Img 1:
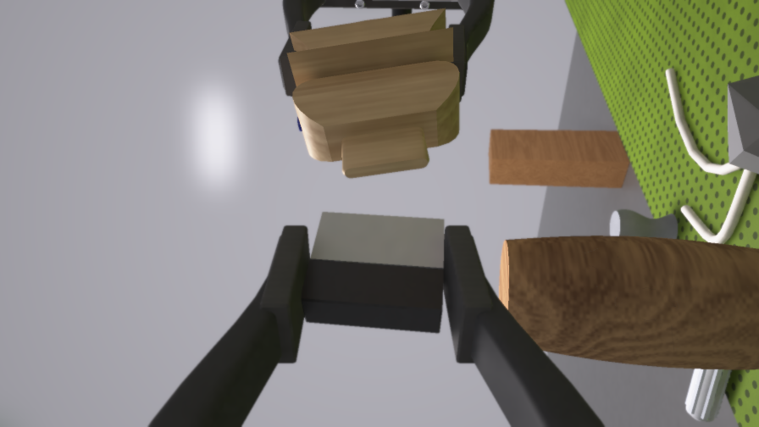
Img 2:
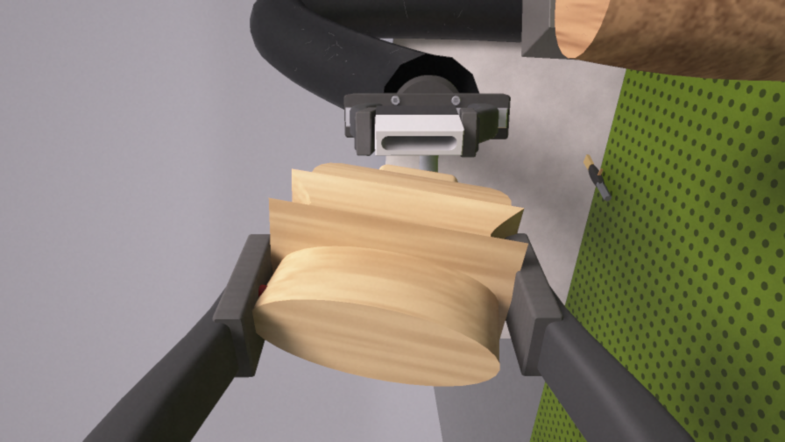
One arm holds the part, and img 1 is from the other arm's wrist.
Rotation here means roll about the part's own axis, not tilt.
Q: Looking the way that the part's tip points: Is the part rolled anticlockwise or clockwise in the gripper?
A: Clockwise
